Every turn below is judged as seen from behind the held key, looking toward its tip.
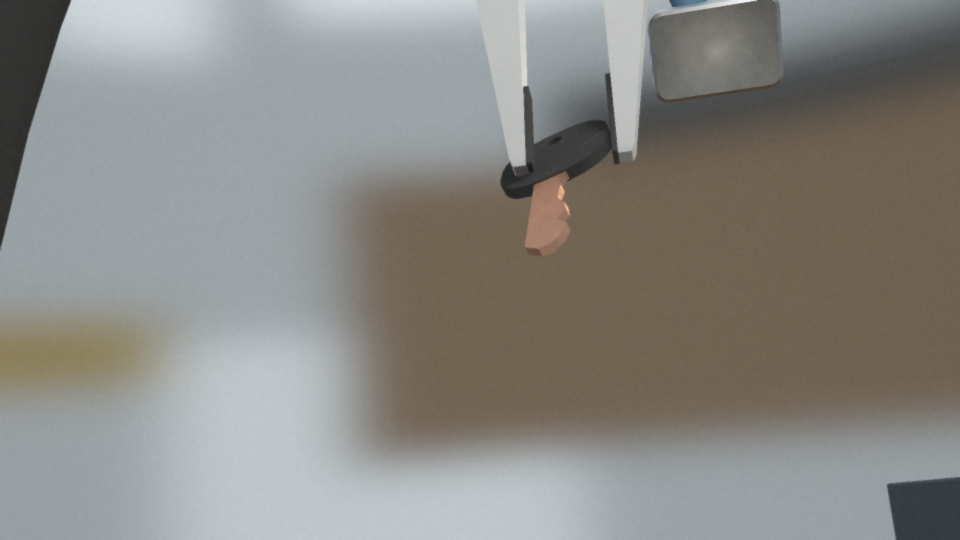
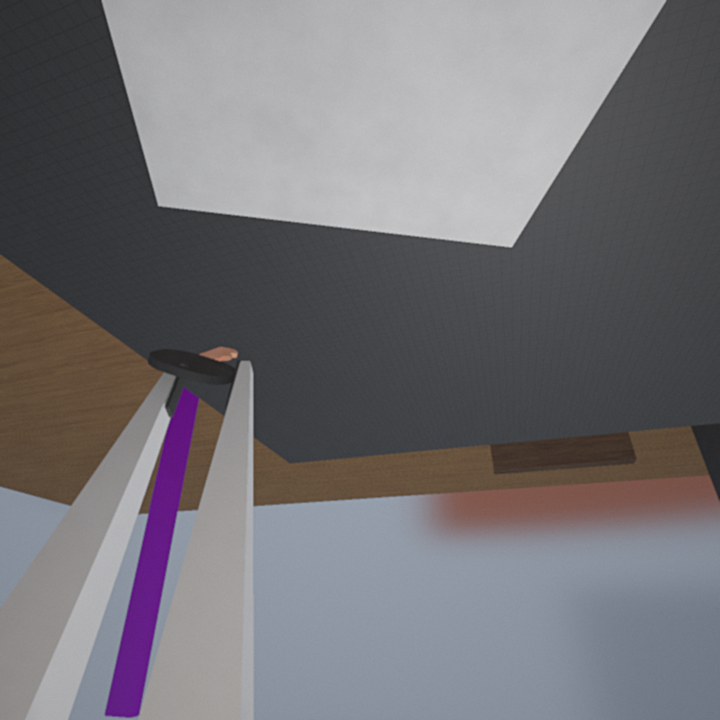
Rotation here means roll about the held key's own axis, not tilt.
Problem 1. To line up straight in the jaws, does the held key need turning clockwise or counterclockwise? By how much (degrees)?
counterclockwise, 17°
